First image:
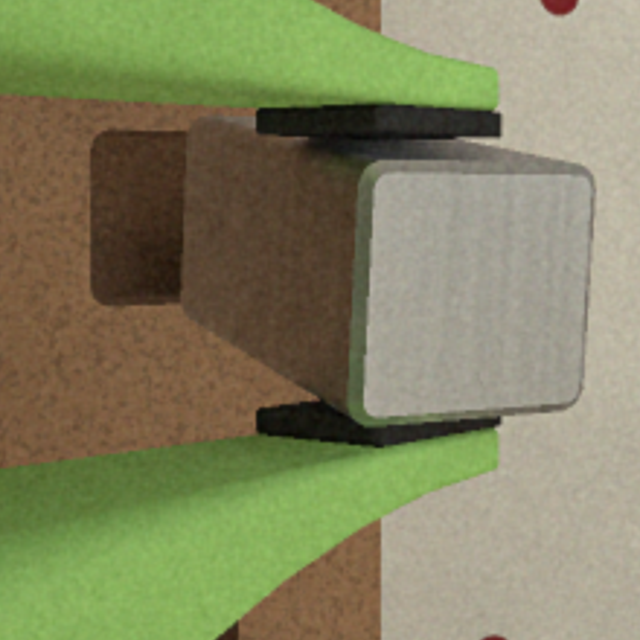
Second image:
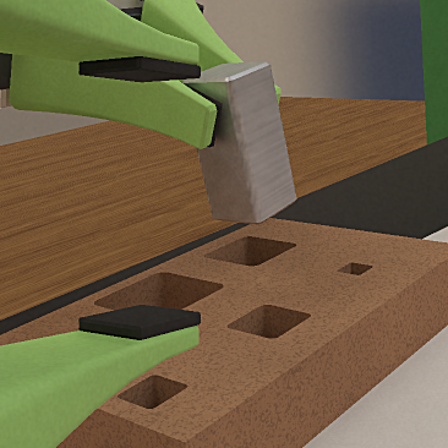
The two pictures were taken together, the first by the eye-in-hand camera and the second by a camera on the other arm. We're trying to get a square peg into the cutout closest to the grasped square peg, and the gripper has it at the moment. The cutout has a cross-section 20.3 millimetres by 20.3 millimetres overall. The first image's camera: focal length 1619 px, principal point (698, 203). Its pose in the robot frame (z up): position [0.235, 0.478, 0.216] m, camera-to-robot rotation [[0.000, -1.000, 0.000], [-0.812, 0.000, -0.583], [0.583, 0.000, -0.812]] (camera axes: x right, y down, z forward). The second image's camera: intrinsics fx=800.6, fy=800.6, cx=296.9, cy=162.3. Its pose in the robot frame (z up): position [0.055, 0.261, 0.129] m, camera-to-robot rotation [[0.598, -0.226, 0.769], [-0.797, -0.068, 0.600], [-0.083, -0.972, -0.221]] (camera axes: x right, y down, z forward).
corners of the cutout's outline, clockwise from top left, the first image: (90, 129), (263, 133), (263, 301), (90, 307)
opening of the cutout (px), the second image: (269, 320)
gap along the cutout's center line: 36.2 mm
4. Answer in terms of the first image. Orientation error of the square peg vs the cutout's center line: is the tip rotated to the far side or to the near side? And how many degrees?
far side, 2°
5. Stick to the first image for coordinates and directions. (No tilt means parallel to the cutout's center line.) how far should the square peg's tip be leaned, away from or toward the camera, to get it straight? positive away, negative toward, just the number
-2°
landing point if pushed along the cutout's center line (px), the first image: (167, 215)
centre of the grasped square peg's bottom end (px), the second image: (255, 210)
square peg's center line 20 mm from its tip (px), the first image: (360, 247)
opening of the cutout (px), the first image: (179, 217)
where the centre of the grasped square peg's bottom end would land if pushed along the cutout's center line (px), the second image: (266, 319)
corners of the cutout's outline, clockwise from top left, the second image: (223, 326), (264, 303), (313, 314), (274, 339)
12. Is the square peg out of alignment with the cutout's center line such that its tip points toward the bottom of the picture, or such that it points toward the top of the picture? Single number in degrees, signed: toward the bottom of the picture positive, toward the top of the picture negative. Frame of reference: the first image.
-7
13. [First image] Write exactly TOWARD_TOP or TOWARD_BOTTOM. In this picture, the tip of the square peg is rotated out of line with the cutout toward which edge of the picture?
TOWARD_TOP
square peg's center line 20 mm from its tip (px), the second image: (242, 149)
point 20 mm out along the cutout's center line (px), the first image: (239, 219)
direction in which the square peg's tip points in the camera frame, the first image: [-0.55, -0.12, 0.82]
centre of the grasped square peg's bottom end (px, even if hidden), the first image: (283, 218)
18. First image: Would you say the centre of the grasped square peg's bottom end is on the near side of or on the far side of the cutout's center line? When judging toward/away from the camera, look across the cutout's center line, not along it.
near side
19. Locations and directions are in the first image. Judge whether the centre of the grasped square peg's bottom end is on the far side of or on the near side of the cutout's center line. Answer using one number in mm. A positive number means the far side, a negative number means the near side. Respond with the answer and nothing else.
-1.5
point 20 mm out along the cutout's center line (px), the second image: (263, 261)
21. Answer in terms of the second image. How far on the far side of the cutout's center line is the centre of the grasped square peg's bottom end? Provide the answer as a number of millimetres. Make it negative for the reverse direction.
1.1
